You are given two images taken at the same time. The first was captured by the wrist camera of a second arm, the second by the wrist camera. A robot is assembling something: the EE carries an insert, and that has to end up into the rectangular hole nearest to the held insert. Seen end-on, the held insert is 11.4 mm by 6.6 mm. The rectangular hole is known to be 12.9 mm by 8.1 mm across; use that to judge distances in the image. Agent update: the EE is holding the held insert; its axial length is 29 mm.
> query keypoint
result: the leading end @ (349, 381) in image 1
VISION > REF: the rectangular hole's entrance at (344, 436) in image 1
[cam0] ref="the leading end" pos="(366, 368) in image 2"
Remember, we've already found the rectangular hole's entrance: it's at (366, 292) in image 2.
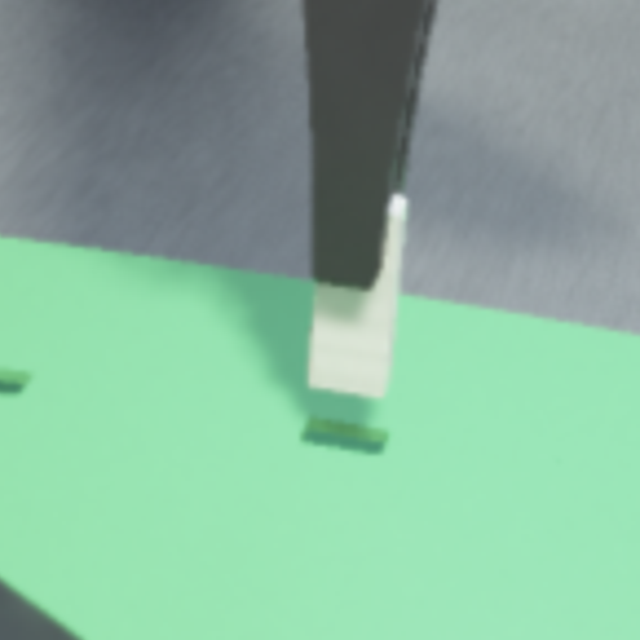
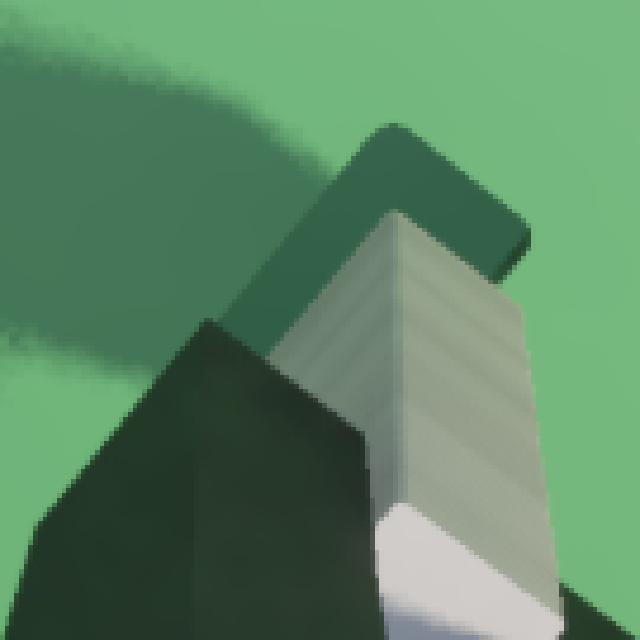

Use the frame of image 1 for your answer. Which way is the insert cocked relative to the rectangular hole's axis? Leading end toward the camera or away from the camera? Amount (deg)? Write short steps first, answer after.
Leading end at (349, 381)
10 mm back along its center line: (354, 321)
If it were straight, that would be at (354, 322)
The difference has a component of 0.0 px away from the camera
At about 3.03 px/mm, that's 0.0 / 3.03 = 0.0 mm
Its back end leans asin(0.0 / 10) = 0° that way
Answer: 0°

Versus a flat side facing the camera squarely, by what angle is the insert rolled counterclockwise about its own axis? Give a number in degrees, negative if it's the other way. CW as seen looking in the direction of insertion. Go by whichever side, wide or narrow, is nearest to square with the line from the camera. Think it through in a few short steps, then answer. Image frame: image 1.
Across its leading end, its midline runs from (312, 375) to (387, 387)
Square to the camera, that would run from (311, 378) to (387, 385)
So it's rolled about 9° clockwise
Answer: -9

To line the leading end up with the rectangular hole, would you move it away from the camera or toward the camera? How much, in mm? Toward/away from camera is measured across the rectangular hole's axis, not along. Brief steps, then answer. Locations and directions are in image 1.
Image 1: leading end at (349, 381), rectangular hole at (344, 436)
Image 2: leading end at (366, 368), rectangular hole at (366, 292)
Let g be the gap along the axis, d the offset away from image 1's camera, and s the offset to the right in image 1
s ≈ 0.0 mm
In image 1 it looks 8.2 mm out along the axis: 0.87 g + 0.5 d = 8.2
In image 2 it looks 0.0 mm across the axis (right is positive): -0.86 d + 0.5 s = 0.0
Solving: g = 9.4 mm, d = 0.0 mm
Answer: 0.0 mm

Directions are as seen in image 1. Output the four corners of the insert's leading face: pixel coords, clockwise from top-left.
(316, 365), (390, 378), (383, 397), (307, 385)

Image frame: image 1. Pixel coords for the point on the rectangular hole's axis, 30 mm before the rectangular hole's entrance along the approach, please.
(359, 256)

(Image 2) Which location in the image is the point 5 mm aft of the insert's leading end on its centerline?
(366, 414)

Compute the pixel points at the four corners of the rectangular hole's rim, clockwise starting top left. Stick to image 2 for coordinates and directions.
(388, 112), (543, 233), (346, 464), (193, 350)

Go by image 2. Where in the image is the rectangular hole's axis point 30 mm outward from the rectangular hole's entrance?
(368, 582)

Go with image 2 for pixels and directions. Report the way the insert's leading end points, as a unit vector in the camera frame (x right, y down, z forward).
[0.00, -0.41, 0.91]

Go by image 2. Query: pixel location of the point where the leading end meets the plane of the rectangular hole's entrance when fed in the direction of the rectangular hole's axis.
(365, 291)

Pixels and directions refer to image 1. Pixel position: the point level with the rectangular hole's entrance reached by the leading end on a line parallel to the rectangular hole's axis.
(344, 436)
